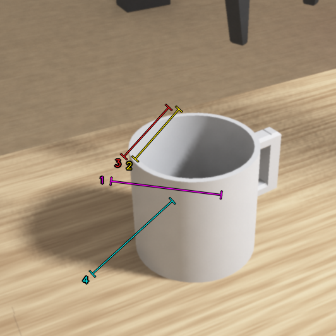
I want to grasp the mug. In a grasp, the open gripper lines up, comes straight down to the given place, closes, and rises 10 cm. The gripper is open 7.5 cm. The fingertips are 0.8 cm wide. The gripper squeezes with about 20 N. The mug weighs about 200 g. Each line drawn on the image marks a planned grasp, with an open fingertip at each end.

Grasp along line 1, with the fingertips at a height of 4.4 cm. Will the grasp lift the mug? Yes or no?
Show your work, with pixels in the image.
Open fingertips: (111, 181) and (221, 194)
Way in: clear.
The fingers overlap it by 3.5 cm from their tips.
Width at the pads: 0.3 cm
Once gripped, the pads press on it head-on.
Weight: about 200 g
Center of mass: (201, 200), 4.3 cm horizontally from the middle of where it's gripped
The pads can hold that.
Answer: Yes
